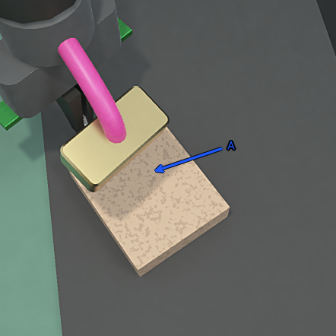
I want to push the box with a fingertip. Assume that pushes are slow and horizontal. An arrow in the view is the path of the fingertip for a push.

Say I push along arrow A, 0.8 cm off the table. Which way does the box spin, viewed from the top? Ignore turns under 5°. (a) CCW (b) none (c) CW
a

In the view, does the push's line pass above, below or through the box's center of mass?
Above it

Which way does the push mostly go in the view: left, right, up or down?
left

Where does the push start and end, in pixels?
From (221, 148) to (156, 170)
